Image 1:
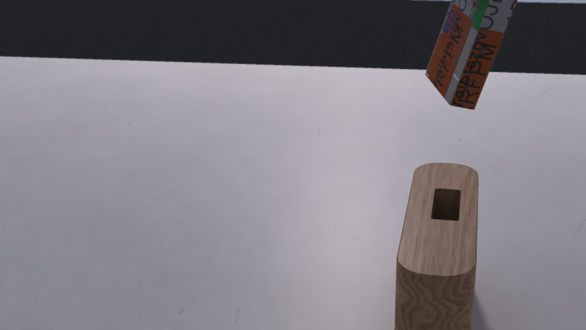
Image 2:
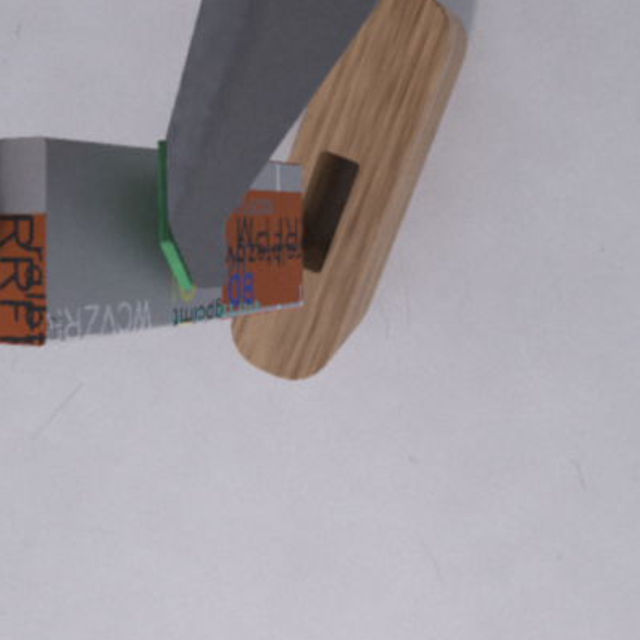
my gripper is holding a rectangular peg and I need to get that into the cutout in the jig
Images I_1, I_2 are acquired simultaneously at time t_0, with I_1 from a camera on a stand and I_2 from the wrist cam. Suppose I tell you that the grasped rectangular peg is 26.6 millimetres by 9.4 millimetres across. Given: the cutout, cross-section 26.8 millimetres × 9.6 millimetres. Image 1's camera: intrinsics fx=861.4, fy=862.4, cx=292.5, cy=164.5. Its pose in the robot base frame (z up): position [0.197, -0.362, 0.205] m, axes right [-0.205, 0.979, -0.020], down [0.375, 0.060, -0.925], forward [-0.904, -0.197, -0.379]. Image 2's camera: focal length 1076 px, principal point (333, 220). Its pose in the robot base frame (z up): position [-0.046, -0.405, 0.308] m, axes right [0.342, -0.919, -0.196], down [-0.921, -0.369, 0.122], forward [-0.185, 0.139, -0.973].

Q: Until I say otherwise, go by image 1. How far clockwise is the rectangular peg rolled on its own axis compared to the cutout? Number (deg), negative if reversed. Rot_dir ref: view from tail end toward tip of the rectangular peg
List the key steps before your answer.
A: Across its tip, its midline runs from (436, 88) to (461, 93)
Matched to the cutout, that would run from (435, 86) to (462, 95)
So it's rolled about 23° counterclockwise
Answer: -23
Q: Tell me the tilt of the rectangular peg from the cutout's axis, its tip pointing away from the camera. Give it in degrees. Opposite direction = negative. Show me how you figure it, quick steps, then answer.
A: If it were straight, the rectangular peg would be seen about 73° from end-on
It's seen about 72° from end-on
Its tail end leans 73 - 72 = 1° towards the camera, so its tip points away from the camera
Answer: 1
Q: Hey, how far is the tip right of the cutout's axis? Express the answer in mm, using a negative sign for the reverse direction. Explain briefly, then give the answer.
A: Tip at (448, 91), cutout at (446, 203)
Gap along the axis ≈ 42.6 mm
Pushed straight in, it lands at (443, 204)
Its miss has a component of 3.2 px left
Scale that way ≈ 2.82 px/mm
Offset = 3.2 / 2.82 = 1.1 mm
Answer: -1.1
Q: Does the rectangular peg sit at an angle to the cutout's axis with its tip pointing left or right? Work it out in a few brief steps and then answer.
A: Tip at (448, 91)
30 mm back along its center line: (480, 8)
If it were straight, that would be at (453, 3)
The difference has a component of 27.1 px right
At about 3.12 px/mm, that's 27.1 / 3.12 = 8.7 mm
Its tail end leans asin(8.7 / 30) = 17° that way, so its tip points left
Answer: Left
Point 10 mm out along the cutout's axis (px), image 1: (447, 178)
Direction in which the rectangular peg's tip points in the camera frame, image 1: [-0.26, 0.86, 0.43]
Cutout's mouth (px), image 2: (320, 212)
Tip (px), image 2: (280, 235)
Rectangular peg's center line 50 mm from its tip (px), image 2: (107, 239)
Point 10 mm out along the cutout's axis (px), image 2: (311, 217)
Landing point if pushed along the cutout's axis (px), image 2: (326, 209)
